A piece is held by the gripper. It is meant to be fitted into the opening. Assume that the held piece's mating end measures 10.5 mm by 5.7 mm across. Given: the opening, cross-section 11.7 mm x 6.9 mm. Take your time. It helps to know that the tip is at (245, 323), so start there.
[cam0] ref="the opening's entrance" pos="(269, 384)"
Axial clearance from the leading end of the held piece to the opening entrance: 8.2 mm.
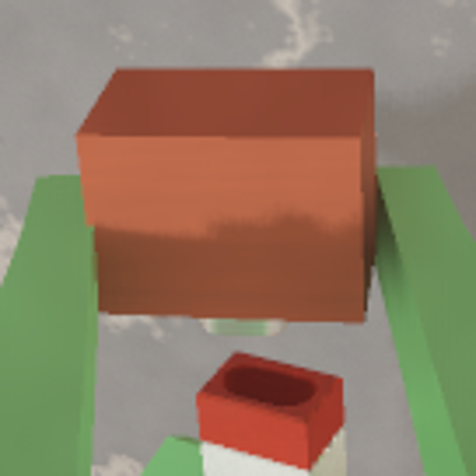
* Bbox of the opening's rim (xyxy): [221, 362, 316, 406]
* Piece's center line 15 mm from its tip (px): (237, 208)
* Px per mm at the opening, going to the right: 8.5
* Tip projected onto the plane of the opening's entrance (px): (250, 380)
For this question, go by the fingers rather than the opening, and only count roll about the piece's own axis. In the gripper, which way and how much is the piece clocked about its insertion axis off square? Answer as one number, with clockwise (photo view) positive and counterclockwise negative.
13°
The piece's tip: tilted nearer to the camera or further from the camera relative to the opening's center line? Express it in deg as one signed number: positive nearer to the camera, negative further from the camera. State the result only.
1
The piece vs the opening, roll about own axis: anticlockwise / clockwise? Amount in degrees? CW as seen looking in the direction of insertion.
Anticlockwise, 19°
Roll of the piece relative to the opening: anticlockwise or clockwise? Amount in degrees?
Anticlockwise, 19°
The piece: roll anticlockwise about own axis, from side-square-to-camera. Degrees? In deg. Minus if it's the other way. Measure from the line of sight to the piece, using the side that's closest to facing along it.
-11
